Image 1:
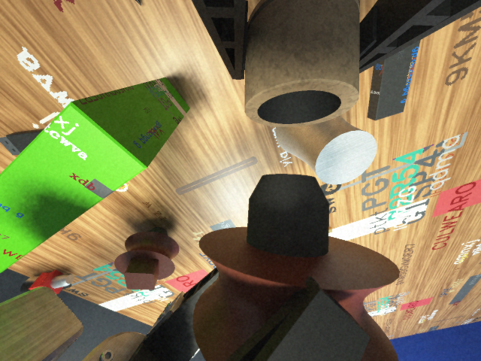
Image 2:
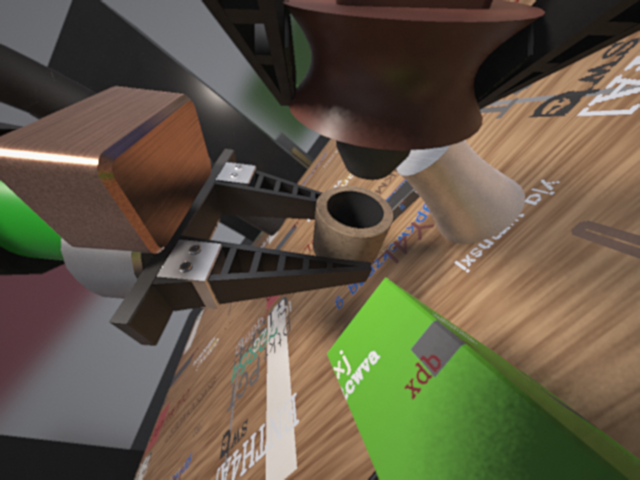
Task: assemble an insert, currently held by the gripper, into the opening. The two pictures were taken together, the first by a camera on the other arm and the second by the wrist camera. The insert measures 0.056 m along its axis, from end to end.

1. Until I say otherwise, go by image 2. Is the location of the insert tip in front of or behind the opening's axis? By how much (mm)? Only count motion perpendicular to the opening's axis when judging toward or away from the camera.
in front, 2.5 mm
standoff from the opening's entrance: 22.3 mm
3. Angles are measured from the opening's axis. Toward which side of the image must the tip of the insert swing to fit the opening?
Left
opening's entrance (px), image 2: [355, 208]
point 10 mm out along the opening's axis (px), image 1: [295, 140]
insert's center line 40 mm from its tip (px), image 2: [400, 12]
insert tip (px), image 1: [287, 177]
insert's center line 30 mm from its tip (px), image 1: [283, 270]
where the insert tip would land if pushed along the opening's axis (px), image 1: [288, 110]
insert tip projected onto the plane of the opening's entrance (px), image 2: [355, 211]
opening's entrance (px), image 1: [296, 111]
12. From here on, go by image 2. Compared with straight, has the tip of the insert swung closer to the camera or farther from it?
farther
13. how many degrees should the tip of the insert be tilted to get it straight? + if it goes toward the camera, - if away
+4°
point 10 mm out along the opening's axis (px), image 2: [360, 189]
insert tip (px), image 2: [368, 166]
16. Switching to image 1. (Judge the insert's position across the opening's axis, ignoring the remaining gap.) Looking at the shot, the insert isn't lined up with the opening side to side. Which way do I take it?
Right
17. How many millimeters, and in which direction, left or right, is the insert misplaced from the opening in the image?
2.5 mm, left
